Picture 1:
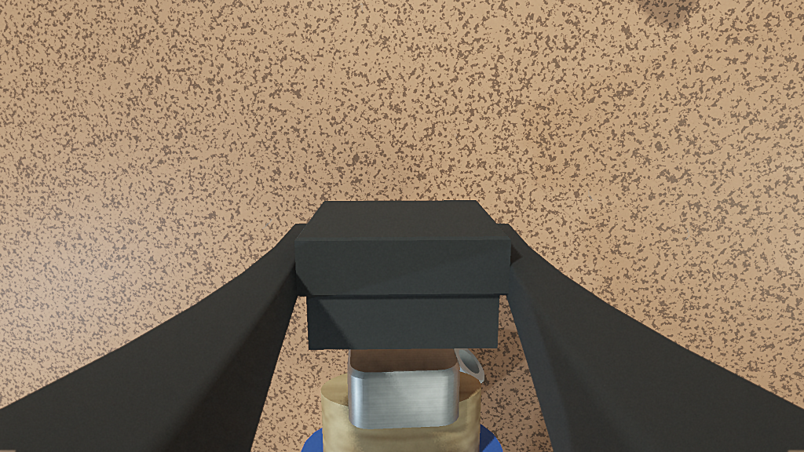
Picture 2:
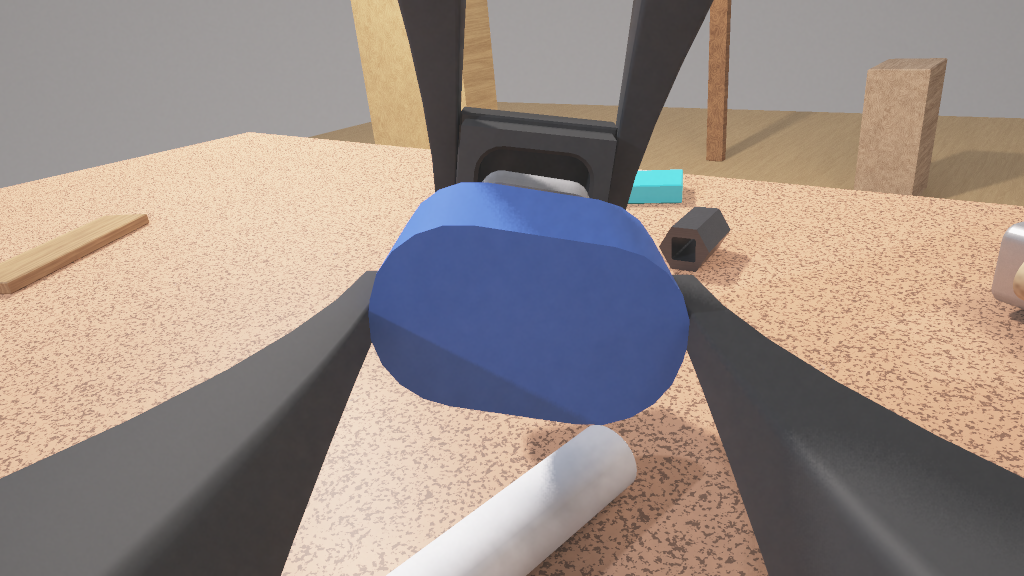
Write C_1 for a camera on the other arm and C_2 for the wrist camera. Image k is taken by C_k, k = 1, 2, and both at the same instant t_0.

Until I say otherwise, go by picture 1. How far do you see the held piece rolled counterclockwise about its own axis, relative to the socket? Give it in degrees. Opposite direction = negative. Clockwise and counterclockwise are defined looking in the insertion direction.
-3
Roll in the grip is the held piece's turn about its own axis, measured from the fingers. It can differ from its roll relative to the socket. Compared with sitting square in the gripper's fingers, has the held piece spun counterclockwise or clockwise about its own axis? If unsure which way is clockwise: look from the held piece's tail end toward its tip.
Clockwise
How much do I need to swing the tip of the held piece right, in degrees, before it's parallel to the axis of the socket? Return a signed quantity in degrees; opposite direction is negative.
0
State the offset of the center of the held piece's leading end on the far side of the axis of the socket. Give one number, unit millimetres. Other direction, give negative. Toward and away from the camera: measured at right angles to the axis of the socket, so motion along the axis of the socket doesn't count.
2.1
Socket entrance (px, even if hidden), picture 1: [401, 313]
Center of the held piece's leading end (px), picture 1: [401, 346]
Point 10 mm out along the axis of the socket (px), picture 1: [401, 351]
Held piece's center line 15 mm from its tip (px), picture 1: [401, 401]
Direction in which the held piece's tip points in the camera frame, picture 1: [0.00, -0.98, -0.22]
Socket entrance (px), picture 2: [530, 208]
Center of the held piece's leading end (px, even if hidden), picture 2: [529, 227]
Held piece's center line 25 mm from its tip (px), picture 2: [529, 261]
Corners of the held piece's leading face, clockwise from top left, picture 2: [485, 169], [589, 185], [570, 281], [472, 266]
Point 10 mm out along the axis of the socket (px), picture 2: [530, 219]
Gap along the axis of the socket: 9.8 mm
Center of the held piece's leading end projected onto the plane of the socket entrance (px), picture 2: [529, 216]
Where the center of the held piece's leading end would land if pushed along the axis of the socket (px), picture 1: [401, 309]
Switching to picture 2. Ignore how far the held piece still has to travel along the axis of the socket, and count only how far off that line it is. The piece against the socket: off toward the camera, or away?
away
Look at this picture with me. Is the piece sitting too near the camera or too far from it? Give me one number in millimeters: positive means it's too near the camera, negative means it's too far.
-2.1 mm
